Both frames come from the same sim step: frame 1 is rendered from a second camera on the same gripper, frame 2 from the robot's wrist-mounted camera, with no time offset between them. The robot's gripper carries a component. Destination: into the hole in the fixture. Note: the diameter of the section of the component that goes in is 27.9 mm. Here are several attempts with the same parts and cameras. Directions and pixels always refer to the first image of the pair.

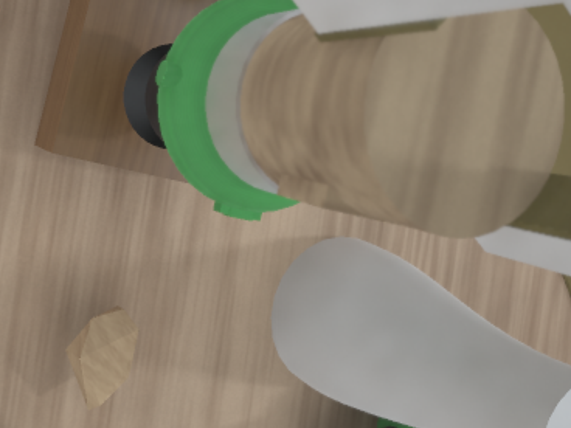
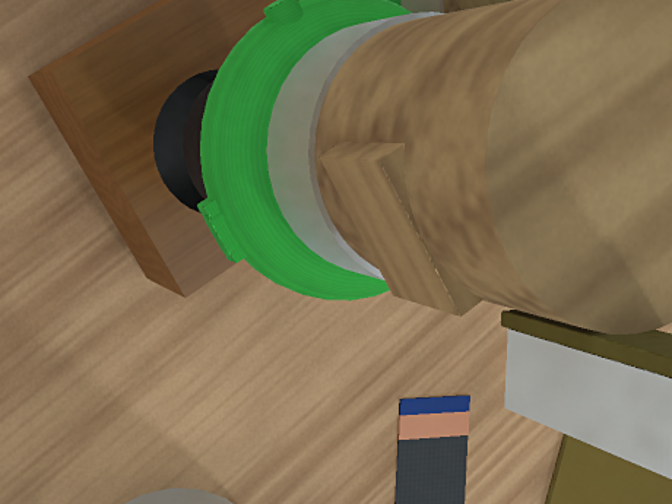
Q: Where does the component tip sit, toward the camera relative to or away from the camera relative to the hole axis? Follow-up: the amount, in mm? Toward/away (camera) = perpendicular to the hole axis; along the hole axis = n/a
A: toward, 1 mm
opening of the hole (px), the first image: (174, 96)
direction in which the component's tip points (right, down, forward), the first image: [-0.34, -0.03, 0.94]

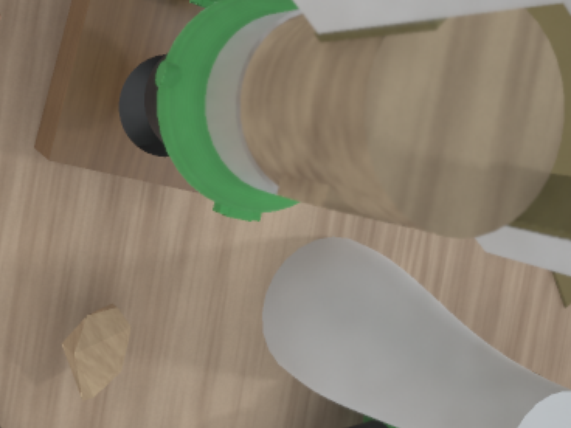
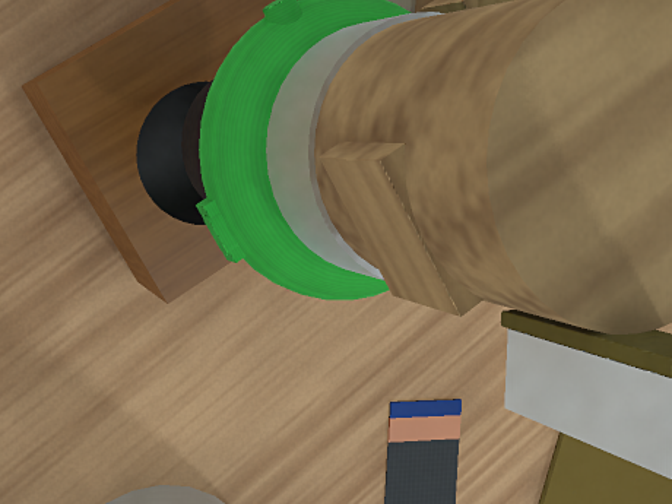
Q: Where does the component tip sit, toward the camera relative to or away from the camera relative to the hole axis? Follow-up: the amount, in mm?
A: toward, 1 mm
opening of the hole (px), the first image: (168, 105)
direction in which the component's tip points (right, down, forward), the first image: [-0.35, -0.03, 0.94]

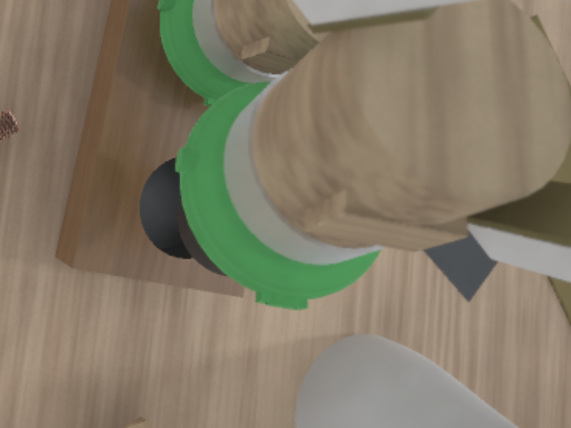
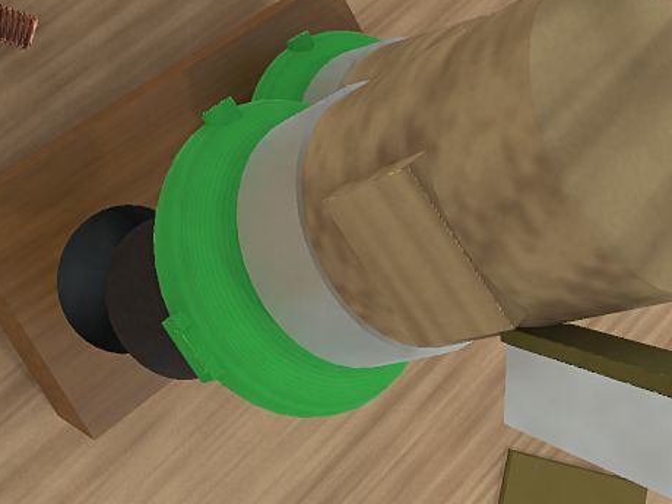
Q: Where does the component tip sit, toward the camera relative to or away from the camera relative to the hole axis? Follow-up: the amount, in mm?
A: away, 1 mm
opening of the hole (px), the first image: (188, 207)
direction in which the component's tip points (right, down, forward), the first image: [-0.25, 0.35, 0.90]

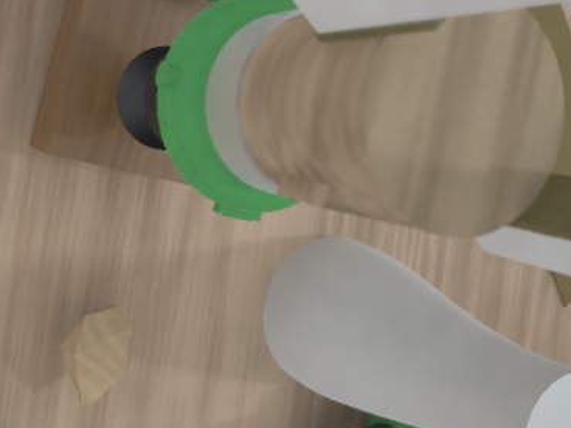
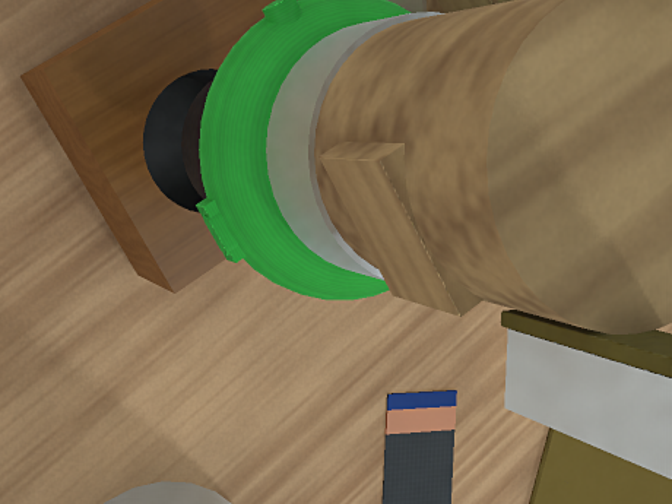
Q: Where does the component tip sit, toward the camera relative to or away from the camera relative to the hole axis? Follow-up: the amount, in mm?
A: 0 mm
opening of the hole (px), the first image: (166, 98)
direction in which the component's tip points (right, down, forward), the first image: [-0.35, -0.03, 0.94]

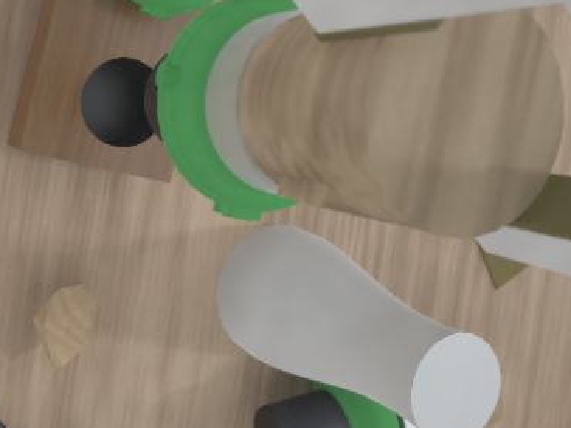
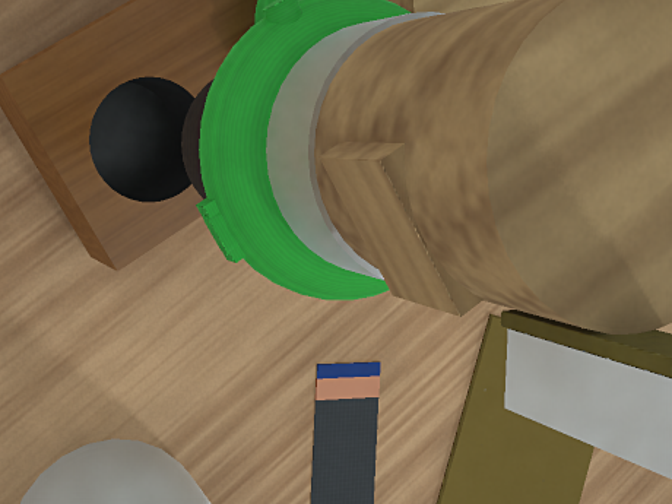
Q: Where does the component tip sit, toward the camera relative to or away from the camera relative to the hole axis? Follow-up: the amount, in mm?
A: away, 2 mm
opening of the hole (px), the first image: (124, 102)
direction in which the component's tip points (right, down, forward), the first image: [-0.35, -0.03, 0.94]
